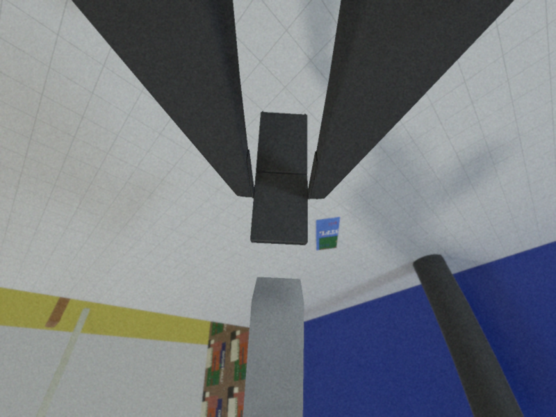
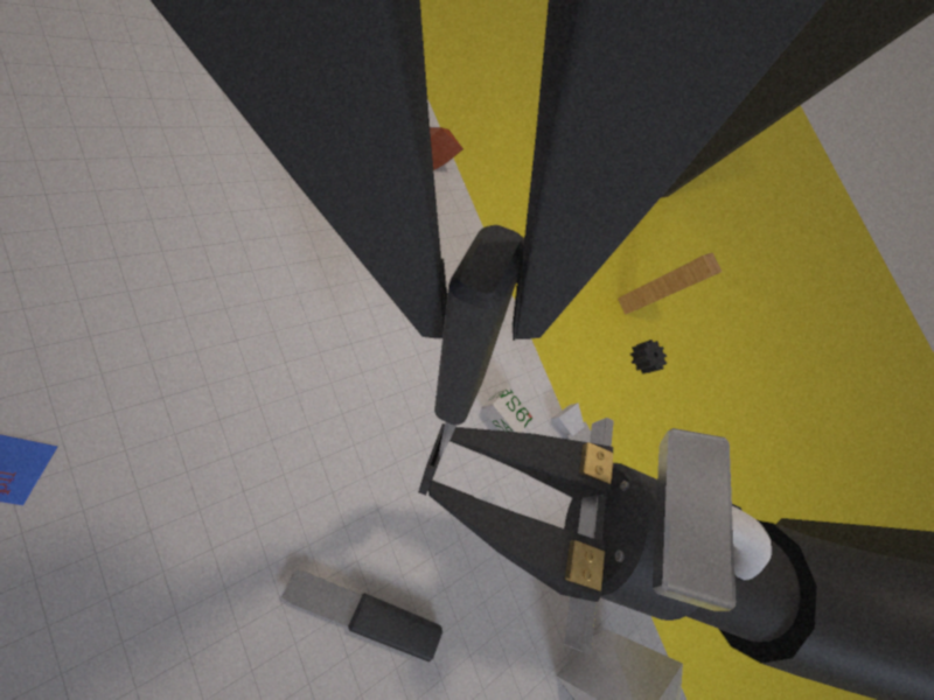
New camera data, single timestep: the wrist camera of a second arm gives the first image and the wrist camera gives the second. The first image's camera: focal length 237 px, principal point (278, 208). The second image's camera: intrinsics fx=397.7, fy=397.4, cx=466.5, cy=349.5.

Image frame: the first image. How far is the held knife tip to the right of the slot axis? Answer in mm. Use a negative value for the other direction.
1
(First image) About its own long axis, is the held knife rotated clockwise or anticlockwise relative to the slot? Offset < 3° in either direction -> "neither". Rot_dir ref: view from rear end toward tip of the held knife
clockwise
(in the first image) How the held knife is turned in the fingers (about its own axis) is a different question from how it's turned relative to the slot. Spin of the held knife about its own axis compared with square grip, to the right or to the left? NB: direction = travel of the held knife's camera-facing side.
right
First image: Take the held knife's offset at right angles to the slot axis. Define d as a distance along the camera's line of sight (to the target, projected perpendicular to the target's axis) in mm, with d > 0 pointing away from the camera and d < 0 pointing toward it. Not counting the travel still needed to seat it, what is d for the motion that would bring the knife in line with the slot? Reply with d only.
3
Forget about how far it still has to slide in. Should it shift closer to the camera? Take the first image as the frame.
No
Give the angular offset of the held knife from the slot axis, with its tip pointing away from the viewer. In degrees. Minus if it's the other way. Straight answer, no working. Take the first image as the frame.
-3
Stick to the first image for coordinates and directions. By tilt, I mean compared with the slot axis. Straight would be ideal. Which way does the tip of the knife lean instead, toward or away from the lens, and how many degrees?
Toward the lens, 3°
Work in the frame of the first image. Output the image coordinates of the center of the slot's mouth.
(278, 242)
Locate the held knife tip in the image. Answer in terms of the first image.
(278, 277)
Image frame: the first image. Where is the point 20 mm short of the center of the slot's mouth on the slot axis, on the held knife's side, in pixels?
(276, 296)
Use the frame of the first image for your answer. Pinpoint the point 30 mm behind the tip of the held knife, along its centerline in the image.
(274, 373)
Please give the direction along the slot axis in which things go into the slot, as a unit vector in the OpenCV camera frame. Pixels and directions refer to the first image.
[0.04, -0.94, 0.35]
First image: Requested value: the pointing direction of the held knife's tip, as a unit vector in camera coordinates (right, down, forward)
[0.05, -0.95, 0.30]
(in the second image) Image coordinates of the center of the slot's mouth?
(439, 446)
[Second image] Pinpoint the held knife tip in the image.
(448, 440)
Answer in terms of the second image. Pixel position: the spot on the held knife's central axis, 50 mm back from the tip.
(460, 392)
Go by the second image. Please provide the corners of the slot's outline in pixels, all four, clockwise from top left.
(444, 426), (448, 428), (434, 467), (429, 465)
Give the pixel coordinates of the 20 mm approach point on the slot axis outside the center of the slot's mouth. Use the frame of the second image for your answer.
(444, 432)
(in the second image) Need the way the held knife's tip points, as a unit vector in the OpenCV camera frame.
[-0.11, 0.51, 0.85]
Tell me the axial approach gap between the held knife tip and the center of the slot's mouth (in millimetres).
13 mm
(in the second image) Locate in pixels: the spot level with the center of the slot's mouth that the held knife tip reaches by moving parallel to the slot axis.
(445, 449)
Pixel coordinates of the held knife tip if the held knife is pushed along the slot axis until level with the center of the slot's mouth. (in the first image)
(280, 241)
